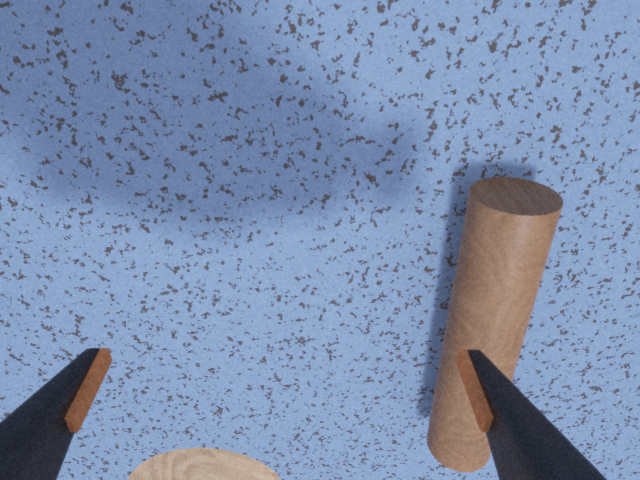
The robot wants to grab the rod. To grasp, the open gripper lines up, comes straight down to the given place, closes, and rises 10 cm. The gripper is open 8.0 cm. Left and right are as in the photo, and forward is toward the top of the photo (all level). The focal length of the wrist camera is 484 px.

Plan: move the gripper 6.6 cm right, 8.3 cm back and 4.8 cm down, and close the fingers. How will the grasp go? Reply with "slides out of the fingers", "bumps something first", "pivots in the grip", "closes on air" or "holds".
holds
